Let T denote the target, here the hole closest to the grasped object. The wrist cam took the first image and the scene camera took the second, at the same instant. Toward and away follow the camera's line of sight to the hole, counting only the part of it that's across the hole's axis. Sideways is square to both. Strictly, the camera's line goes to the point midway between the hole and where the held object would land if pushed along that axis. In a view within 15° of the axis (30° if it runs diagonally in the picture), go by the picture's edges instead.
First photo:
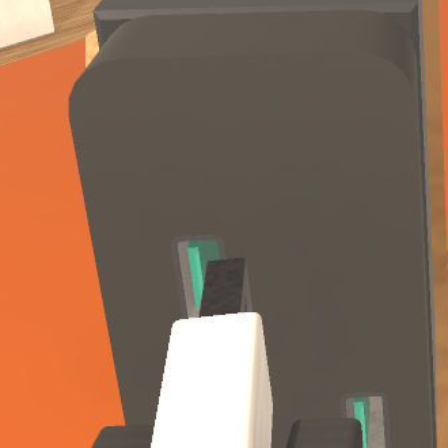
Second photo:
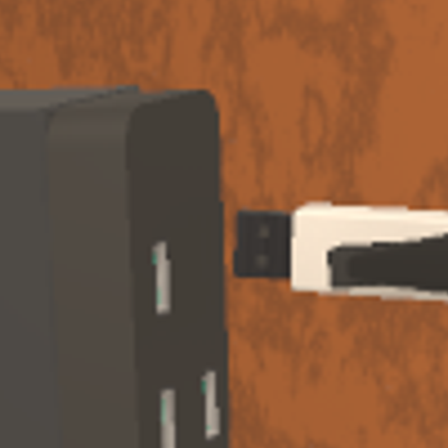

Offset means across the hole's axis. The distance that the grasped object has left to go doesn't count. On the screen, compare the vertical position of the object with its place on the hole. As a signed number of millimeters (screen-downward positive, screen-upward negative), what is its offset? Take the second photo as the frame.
-6.5 mm

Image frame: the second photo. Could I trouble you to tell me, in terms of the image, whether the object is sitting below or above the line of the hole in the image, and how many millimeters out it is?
Above, 6.5 mm

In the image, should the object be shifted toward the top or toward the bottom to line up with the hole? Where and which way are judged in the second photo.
Toward the bottom

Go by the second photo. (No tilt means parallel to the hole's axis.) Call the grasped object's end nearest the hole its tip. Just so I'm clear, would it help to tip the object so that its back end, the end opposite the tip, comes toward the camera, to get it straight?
Yes

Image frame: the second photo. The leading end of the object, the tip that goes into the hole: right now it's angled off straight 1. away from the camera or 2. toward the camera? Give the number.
2

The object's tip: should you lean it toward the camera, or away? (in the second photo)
away

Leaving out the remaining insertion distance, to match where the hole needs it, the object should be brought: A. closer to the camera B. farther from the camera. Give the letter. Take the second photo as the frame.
A

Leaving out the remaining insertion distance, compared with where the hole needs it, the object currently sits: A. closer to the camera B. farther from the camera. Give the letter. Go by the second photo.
B

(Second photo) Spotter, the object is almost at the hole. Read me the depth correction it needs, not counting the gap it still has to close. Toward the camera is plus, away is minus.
+5.6 mm

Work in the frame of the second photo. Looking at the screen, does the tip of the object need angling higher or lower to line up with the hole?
Lower

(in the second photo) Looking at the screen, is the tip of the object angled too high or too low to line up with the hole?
Too high
